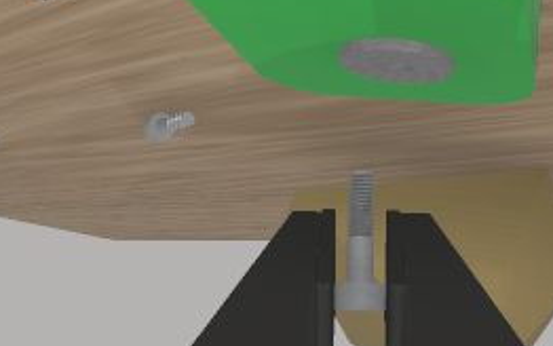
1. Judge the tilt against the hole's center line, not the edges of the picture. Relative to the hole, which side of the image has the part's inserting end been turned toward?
Left

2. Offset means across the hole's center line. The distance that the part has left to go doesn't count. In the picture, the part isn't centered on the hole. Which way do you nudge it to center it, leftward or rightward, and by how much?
Rightward, 3.3 mm

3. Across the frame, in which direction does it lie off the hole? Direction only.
left

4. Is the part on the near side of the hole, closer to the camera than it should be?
No

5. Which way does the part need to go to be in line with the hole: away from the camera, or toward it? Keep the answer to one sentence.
It needs to go toward the camera.

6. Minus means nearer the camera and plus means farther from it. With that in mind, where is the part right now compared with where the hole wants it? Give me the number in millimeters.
+5.0 mm
